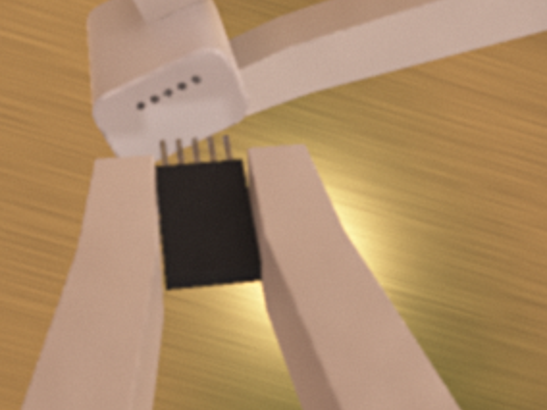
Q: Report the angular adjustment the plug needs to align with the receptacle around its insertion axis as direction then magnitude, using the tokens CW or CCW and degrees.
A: CCW 23
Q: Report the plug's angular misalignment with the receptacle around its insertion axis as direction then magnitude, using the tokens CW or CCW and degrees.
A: CW 23
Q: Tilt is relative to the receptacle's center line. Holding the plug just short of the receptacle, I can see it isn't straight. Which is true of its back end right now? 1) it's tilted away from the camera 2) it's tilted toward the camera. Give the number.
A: 1
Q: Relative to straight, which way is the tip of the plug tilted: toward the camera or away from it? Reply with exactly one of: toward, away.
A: toward
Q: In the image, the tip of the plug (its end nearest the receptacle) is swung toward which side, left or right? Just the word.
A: right
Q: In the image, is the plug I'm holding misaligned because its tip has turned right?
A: Yes
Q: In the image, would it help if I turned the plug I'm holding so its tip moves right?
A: No
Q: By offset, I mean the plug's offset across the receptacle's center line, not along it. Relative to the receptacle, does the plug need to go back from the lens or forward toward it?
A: Forward toward the lens, 5.3 mm.
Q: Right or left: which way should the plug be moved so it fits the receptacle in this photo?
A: left
